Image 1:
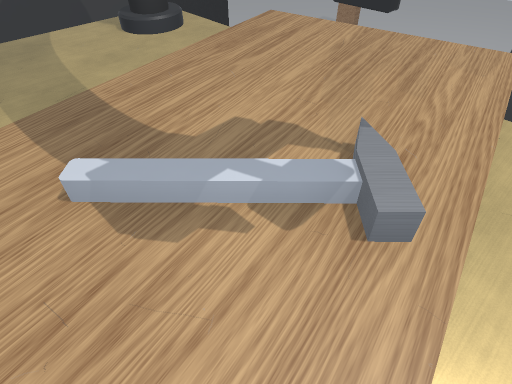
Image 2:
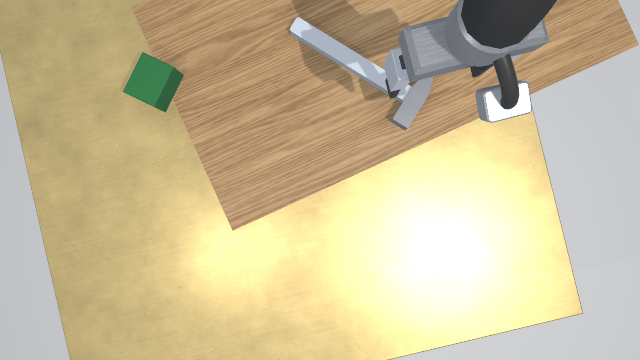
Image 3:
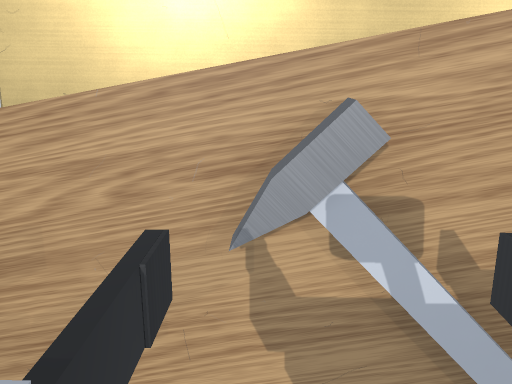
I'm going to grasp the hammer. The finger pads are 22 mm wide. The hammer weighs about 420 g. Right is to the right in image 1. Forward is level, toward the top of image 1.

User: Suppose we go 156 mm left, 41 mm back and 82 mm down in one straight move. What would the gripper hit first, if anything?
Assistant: Nothing
